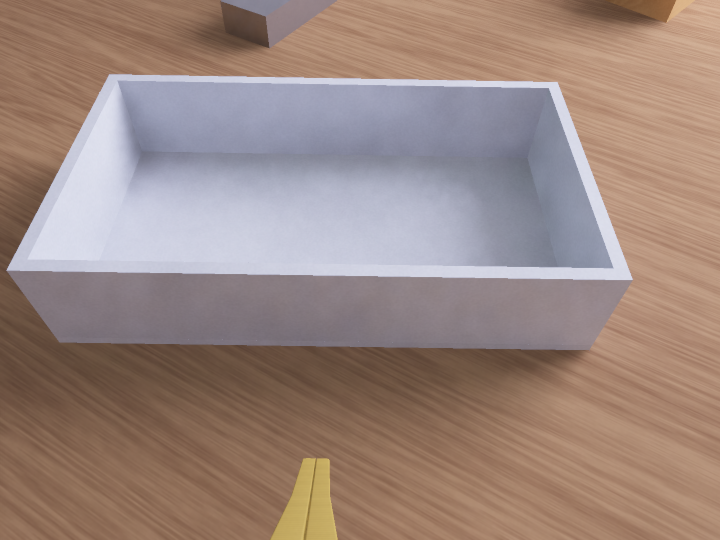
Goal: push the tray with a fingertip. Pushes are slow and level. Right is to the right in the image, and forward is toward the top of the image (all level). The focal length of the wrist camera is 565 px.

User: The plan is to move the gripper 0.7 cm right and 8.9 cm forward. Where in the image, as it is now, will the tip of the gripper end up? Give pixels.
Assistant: (349, 205)

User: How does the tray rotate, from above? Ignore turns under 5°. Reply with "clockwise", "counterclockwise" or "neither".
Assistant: counterclockwise

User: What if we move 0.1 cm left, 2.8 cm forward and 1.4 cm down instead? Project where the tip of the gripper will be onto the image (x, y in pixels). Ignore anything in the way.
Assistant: (321, 392)

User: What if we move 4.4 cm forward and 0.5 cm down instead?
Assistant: (324, 326)

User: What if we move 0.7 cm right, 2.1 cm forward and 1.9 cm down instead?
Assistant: (349, 422)

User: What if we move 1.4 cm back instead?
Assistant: (313, 535)

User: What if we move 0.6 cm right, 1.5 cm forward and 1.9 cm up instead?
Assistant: (344, 377)
